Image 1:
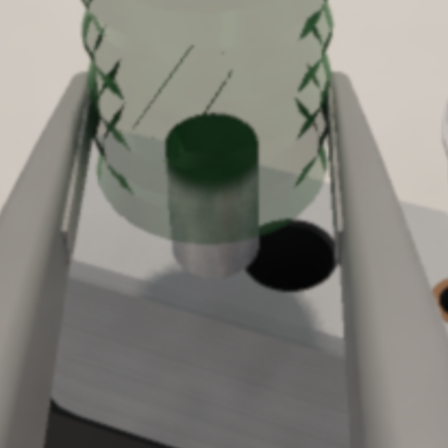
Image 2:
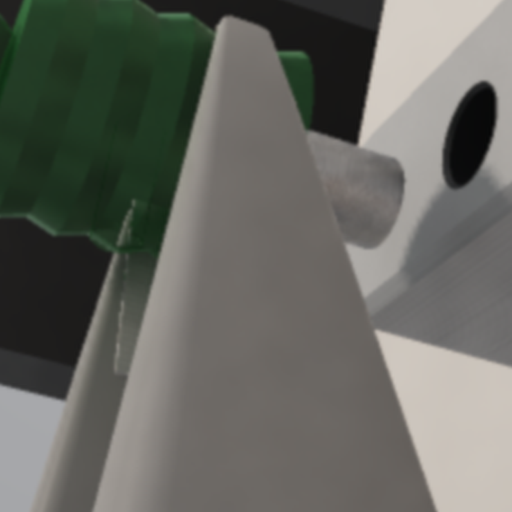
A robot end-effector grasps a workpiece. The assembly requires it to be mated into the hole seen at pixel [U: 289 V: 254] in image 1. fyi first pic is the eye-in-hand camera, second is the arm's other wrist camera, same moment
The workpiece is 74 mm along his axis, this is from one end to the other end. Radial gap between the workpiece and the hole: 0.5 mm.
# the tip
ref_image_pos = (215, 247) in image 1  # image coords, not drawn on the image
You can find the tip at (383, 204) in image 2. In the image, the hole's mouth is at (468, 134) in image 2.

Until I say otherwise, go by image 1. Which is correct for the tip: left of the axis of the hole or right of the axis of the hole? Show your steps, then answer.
Tip at (215, 247), hole at (289, 254)
Gap along the axis ≈ 7.8 mm
Pushed straight in, it lands at (217, 283)
Its miss has a component of 73.1 px left
Scale that way ≈ 6.64 px/mm
Offset = 73.1 / 6.64 = 11.0 mm
So: left
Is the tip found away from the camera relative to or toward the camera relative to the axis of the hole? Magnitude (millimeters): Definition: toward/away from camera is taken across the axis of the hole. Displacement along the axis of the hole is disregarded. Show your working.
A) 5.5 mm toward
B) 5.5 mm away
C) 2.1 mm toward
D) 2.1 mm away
Image 1: tip at (215, 247), hole at (289, 254)
Image 2: tip at (383, 204), hole at (468, 134)
Let g be the gap along the axis, d the offset away from image 1's camera, and s the offset to the right in image 1
s ≈ -11.0 mm
In image 1 it looks 0.9 mm out along the axis: 0.68 g + 0.73 d + 0.03 s = 0.9
In image 2 it looks 7.7 mm out along the axis: 0.92 g + 0.33 d - 0.22 s = 7.7
Solving: g = 7.7 mm, d = -5.5 mm
So: A
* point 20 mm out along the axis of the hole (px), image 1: (290, 157)
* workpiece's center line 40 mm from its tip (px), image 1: (207, 25)
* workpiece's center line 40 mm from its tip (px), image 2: (95, 114)
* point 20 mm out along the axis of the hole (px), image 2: (330, 90)
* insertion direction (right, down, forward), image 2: [0.93, 0.30, 0.22]
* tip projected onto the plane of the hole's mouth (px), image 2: (436, 220)
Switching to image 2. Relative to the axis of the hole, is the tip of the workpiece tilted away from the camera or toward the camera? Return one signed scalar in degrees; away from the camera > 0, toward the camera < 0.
0
